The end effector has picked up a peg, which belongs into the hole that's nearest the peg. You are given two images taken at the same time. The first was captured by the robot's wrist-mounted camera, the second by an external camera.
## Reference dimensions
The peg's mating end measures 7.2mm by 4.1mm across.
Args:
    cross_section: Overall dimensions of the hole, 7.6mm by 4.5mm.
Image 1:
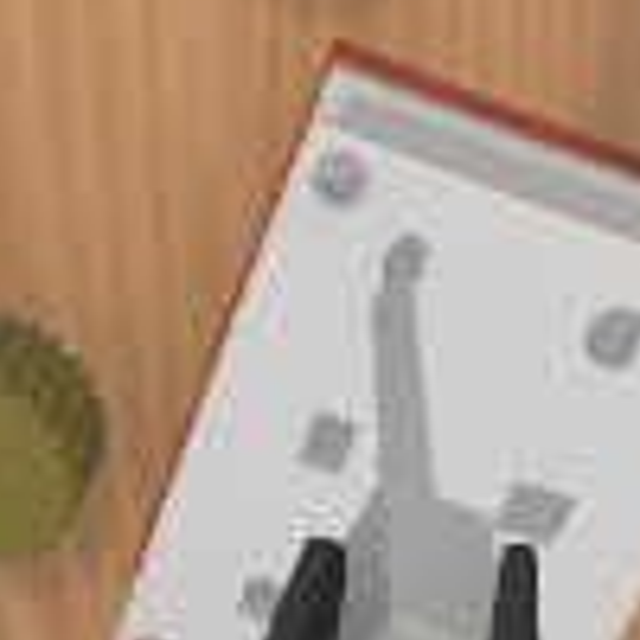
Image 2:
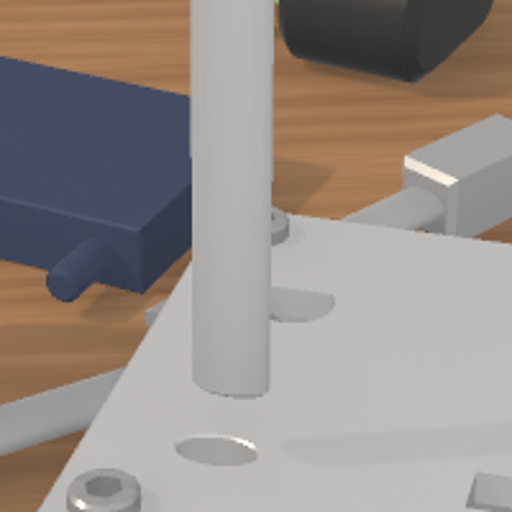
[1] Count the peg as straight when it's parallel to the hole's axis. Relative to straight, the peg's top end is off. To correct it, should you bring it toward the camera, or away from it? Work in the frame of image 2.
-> toward

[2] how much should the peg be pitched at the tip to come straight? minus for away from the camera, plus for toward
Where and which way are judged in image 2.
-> -5°

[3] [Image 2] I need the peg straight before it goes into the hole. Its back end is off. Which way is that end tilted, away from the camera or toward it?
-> Away from the camera.

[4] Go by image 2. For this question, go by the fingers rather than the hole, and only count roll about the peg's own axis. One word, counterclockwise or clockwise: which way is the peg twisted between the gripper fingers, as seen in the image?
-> clockwise

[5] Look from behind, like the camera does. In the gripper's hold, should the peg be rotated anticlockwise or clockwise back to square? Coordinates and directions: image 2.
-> It should be rotated anticlockwise by 30 degrees.

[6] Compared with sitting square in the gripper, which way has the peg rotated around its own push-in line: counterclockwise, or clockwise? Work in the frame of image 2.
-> It has rotated clockwise, by 30 degrees.

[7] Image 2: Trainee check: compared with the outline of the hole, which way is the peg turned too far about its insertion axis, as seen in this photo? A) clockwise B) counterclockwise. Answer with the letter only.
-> A

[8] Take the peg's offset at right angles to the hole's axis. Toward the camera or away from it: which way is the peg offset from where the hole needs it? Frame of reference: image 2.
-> Toward

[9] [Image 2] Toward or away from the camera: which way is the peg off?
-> Toward the camera

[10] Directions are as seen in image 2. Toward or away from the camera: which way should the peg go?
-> Away from the camera

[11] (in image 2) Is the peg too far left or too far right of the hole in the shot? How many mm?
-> Right, 1.3 mm

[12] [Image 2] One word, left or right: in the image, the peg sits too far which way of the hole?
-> right
